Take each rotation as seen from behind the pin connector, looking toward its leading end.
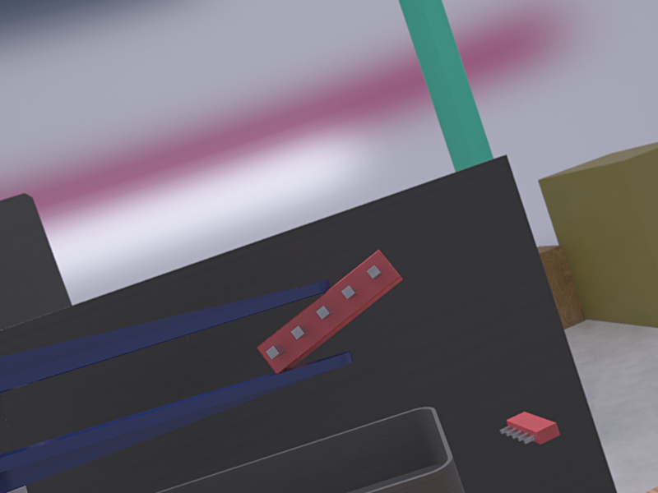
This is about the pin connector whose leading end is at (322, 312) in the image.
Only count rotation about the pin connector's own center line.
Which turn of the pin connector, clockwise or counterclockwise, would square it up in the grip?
counterclockwise
